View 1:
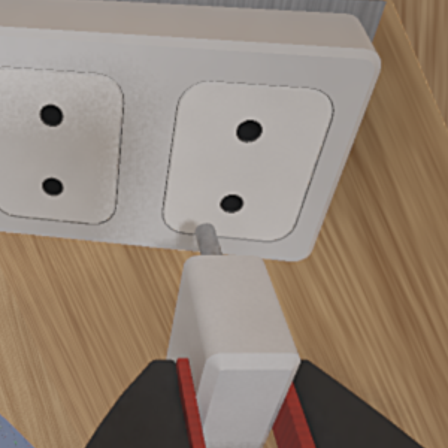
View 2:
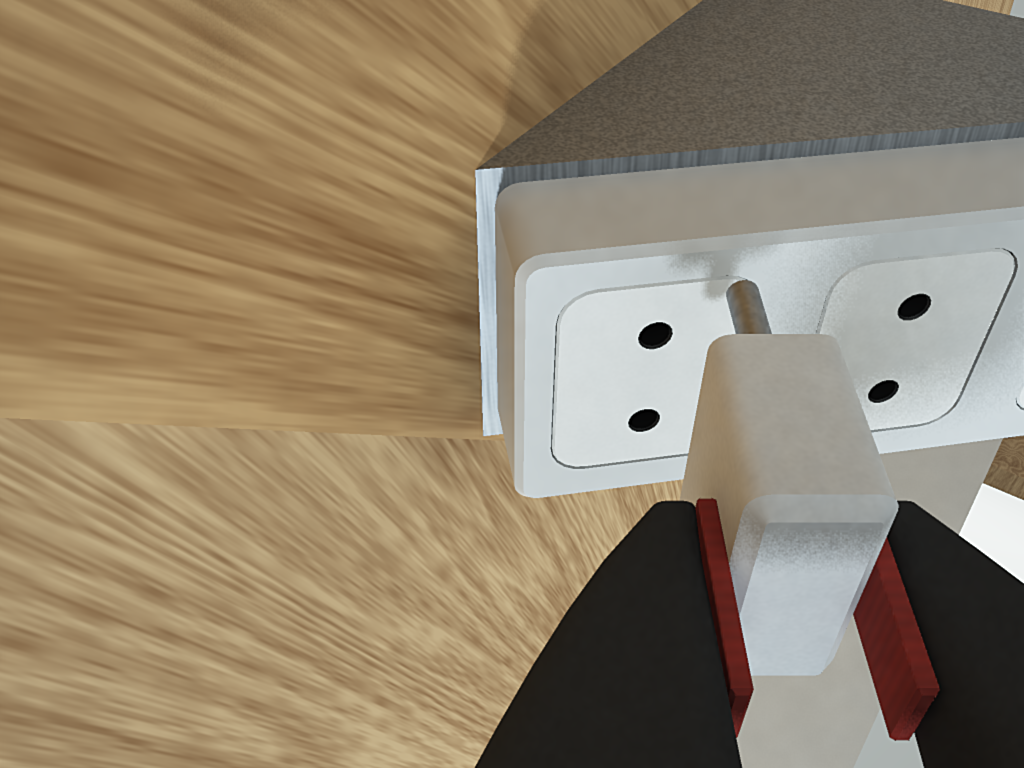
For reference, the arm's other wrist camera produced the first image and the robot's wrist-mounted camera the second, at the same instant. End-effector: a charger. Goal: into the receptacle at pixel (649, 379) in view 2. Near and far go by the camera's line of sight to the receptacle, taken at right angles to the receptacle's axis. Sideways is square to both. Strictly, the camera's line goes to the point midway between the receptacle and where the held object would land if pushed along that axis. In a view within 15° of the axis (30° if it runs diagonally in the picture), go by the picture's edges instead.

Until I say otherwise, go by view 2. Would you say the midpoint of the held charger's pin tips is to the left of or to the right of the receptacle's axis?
Right
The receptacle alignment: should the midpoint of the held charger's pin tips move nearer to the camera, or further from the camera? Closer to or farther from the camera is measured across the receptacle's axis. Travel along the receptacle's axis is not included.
Further
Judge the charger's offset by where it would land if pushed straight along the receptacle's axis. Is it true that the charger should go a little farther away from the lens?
Yes
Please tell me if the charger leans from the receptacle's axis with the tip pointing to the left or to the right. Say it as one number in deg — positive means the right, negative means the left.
9
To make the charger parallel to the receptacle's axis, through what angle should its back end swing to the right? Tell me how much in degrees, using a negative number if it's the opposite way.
9
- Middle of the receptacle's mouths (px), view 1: [240, 169]
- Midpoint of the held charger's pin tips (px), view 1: [197, 261]
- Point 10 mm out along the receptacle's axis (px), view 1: [242, 194]
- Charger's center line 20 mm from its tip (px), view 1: [213, 324]
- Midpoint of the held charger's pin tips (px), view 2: [730, 343]
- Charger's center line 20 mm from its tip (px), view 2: [756, 446]
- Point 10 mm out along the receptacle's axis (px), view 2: [666, 423]
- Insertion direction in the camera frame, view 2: [-0.16, -0.68, 0.72]
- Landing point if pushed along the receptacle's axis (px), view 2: [703, 289]
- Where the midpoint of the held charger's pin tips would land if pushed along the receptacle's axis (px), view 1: [197, 228]
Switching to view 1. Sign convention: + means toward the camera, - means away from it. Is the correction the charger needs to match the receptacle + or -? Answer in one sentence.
The correction is +.
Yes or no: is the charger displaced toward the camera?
No
